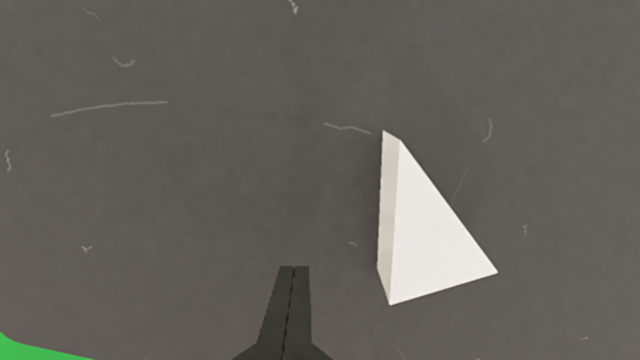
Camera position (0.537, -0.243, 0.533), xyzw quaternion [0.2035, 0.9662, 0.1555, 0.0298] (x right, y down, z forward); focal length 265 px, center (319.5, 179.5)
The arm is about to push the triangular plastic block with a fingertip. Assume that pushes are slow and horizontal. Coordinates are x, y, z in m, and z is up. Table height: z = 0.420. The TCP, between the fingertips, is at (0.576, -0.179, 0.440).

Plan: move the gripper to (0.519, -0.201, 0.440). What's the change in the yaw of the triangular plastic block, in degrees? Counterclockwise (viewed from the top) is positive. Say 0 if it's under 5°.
-22

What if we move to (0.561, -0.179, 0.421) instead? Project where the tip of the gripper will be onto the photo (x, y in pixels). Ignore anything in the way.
(326, 243)

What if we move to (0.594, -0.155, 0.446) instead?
(280, 344)

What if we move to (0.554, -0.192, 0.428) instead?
(331, 222)

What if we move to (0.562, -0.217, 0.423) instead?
(290, 175)
